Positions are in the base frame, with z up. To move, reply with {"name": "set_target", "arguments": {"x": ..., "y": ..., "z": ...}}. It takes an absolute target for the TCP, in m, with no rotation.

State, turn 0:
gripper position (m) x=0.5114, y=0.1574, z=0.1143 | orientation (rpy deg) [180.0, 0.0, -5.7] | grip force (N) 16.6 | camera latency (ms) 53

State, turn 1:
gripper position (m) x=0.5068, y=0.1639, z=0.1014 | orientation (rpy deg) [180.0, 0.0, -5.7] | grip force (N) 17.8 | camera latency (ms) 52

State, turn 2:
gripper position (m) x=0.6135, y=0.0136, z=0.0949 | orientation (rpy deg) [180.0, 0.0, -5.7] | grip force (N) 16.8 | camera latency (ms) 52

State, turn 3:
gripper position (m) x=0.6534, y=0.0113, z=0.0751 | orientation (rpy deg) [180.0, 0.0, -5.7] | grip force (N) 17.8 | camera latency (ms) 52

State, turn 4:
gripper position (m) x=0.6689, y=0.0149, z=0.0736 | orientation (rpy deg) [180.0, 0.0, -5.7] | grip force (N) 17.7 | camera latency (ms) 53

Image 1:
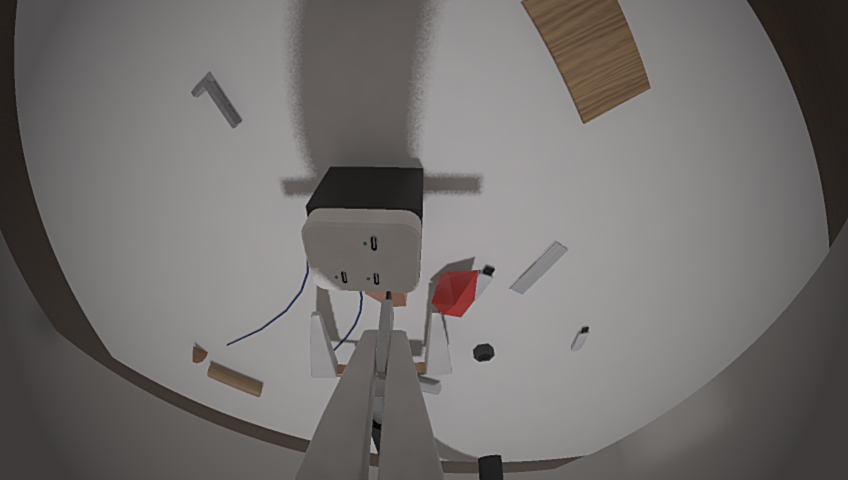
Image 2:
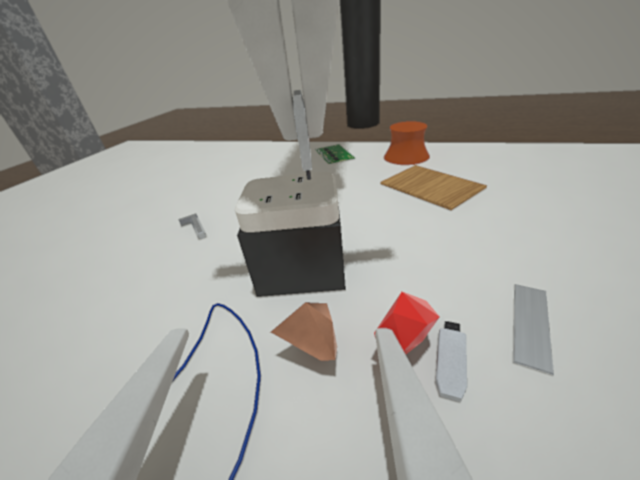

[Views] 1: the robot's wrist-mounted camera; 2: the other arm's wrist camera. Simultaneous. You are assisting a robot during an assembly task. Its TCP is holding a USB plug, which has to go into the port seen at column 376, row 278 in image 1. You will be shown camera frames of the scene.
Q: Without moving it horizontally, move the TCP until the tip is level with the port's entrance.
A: {"name": "set_target", "arguments": {"x": 0.6689, "y": 0.0149, "z": 0.0623}}
